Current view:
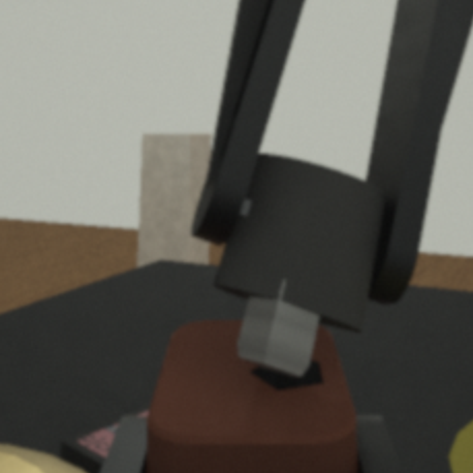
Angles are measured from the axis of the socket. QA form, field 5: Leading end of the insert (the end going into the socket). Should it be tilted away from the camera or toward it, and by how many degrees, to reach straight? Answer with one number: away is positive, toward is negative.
28°
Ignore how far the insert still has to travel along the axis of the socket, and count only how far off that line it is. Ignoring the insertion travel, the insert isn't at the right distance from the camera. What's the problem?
It's too close to the camera.
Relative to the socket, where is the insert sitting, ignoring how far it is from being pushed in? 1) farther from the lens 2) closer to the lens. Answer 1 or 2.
2
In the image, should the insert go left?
No
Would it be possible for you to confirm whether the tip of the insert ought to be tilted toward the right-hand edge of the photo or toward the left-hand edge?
It ought to be tilted toward the right-hand edge.
